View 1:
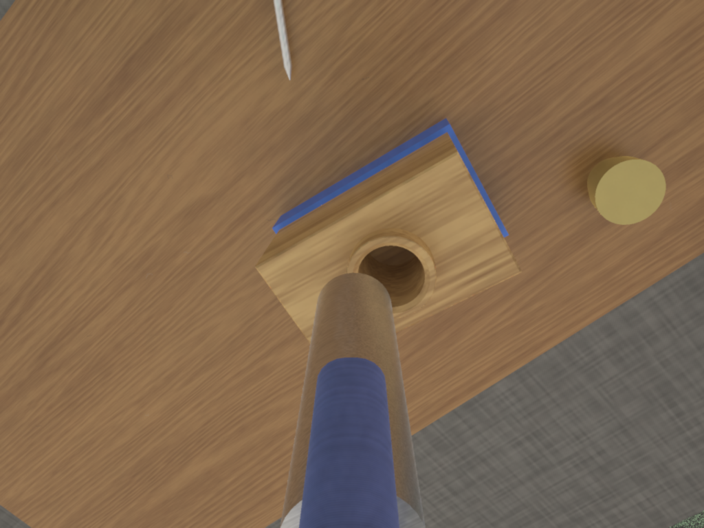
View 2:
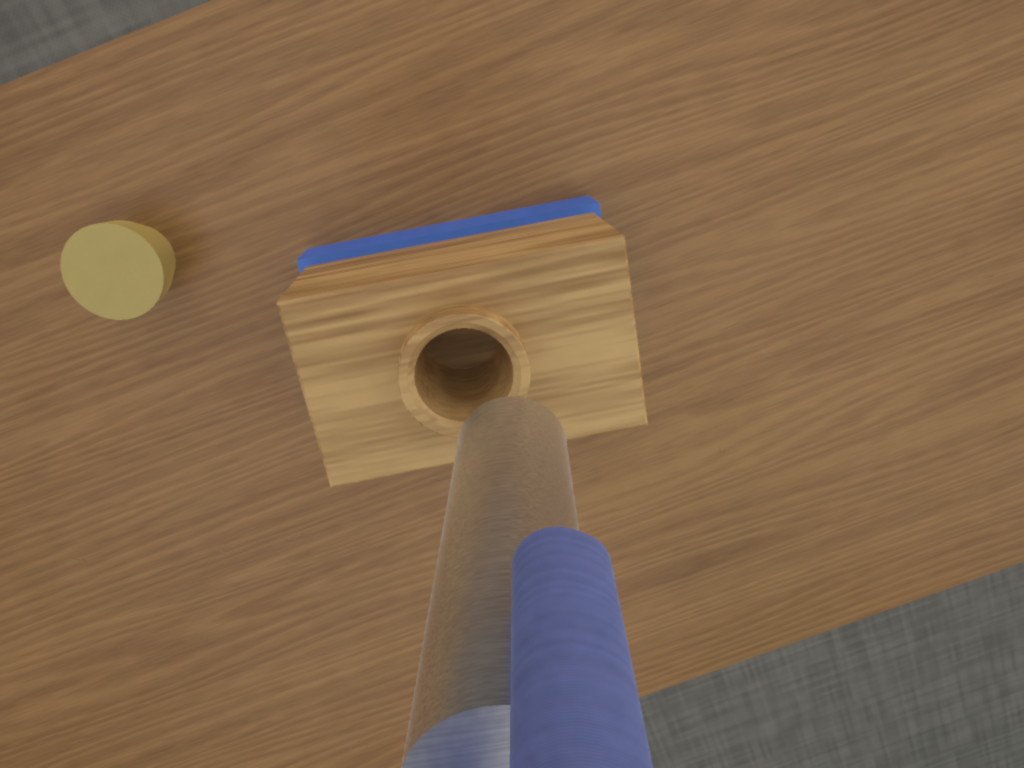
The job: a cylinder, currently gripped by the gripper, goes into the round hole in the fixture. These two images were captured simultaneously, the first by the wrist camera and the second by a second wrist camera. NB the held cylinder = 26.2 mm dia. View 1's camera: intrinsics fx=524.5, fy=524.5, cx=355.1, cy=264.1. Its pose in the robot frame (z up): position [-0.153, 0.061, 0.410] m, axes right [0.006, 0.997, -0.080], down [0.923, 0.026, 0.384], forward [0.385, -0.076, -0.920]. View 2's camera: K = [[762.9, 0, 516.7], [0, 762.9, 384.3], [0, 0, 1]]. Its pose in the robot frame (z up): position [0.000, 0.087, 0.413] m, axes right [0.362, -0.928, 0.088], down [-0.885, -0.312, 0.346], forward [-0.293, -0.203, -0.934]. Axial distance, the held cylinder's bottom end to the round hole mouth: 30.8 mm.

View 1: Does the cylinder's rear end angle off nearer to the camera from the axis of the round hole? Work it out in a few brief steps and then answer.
If it were straight, the cylinder would be seen about 28° from end-on
It's seen about 25° from end-on
Its rear end leans 28 - 25 = 3° nearer to the camera, so its tip points further from the camera
Answer: yes
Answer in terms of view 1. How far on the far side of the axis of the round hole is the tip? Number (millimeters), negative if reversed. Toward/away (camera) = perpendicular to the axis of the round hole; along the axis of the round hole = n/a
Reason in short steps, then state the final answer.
View 1: tip at (354, 307), round hole at (390, 279)
View 2: tip at (512, 446), round hole at (464, 378)
Let g be the gap along the axis, d the offset away from view 1's camera, and s the offset to the right in view 1
s ≈ -12.5 mm
In view 1 it looks 10.6 mm out along the axis: 0.41 g + 0.91 d + 0.07 s = 10.6
In view 2 it looks 17.3 mm out along the axis: 0.34 g - 0.82 d - 0.46 s = 17.3
Solving: g = 30.9 mm, d = -1.3 mm
Answer: -1.3
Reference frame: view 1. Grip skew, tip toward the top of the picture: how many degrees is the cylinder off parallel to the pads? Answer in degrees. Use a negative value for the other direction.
0
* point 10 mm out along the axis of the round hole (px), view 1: (390, 289)
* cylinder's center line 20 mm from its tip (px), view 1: (353, 334)
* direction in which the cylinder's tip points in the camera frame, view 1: [0.00, -0.35, 0.94]
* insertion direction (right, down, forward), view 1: [0.08, -0.38, 0.92]
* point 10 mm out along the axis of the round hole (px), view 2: (465, 391)
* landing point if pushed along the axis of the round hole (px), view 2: (503, 400)
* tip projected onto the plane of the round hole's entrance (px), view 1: (360, 272)
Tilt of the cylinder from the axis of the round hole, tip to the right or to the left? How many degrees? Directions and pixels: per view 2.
right, 5°
